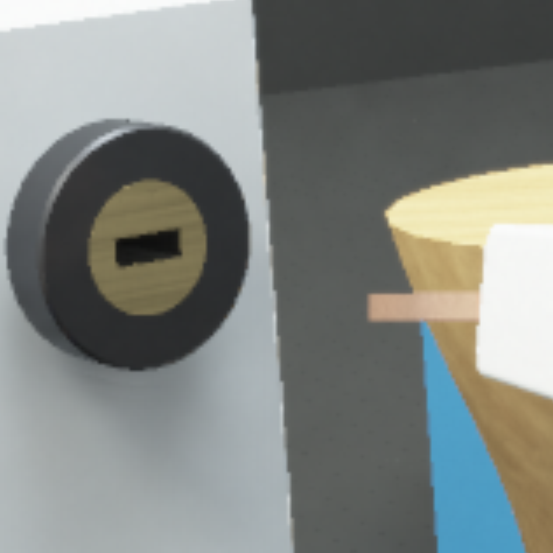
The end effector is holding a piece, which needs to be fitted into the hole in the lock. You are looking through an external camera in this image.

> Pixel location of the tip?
(379, 307)
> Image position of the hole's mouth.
(148, 248)
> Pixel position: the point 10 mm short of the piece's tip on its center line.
(447, 307)
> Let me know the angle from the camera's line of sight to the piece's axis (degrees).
31°
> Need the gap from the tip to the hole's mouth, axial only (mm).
32.6 mm
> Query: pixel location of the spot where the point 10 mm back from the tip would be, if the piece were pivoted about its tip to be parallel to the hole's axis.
(453, 323)
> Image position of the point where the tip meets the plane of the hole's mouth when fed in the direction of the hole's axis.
(168, 262)
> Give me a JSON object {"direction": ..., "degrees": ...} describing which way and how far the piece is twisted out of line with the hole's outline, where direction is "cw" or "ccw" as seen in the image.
{"direction": "cw", "degrees": 11}
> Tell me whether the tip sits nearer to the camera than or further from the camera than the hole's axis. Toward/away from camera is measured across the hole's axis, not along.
Further
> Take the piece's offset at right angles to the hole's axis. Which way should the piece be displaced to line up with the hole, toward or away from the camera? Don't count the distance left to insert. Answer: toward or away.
toward
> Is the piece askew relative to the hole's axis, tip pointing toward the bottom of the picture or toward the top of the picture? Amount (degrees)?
Down, 7°
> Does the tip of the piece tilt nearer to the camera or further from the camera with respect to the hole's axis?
Further
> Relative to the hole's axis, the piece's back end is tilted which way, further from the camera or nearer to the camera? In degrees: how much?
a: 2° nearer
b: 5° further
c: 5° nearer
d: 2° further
c
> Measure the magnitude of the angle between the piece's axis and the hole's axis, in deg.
8°
